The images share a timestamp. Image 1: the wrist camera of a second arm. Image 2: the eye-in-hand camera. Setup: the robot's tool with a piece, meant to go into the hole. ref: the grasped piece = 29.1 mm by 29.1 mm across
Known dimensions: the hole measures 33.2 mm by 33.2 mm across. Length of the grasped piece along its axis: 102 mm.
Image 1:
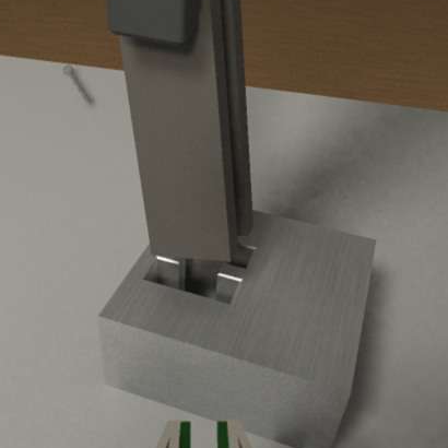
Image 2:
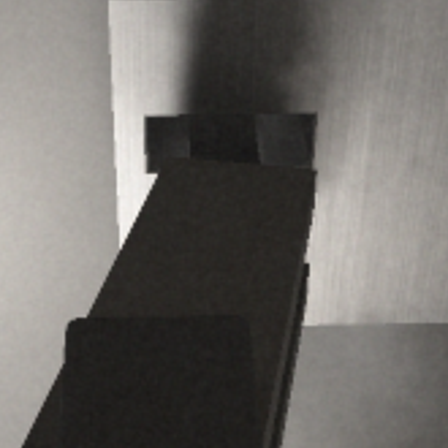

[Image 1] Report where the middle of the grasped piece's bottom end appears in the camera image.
(204, 240)
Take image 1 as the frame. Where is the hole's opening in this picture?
(201, 262)
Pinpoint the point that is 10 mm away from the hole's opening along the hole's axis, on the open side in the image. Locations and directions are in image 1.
(202, 242)
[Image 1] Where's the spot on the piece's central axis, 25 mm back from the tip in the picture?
(197, 174)
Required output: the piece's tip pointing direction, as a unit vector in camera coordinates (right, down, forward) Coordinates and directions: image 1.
[0.09, 0.90, 0.42]
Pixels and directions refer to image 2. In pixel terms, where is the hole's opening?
(228, 185)
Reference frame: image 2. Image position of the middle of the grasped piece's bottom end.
(238, 230)
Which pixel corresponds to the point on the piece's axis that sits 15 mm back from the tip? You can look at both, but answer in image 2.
(226, 266)
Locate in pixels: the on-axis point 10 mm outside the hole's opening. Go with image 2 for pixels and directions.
(231, 214)
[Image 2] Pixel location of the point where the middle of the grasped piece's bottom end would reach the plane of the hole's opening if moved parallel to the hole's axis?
(234, 192)
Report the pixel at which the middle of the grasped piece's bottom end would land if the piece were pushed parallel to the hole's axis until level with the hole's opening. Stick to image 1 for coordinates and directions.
(202, 266)
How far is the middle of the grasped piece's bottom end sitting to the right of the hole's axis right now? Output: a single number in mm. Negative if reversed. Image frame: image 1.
0.5
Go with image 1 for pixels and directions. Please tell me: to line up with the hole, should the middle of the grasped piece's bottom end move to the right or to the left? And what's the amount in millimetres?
Left, 0.5 mm
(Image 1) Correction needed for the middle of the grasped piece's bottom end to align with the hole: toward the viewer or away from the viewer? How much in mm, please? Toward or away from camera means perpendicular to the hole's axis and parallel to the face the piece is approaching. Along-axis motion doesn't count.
Away, 2.2 mm
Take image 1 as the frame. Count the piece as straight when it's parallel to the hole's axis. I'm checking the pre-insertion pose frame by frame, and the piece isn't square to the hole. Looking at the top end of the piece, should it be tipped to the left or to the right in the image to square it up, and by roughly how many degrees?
To the right, about 8.7°
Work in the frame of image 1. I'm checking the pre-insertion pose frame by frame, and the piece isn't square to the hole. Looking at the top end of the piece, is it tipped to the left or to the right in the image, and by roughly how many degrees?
To the left, about 8.7°
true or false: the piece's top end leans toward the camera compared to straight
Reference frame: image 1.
false
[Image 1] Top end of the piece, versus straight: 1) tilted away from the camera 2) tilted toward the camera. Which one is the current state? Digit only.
1
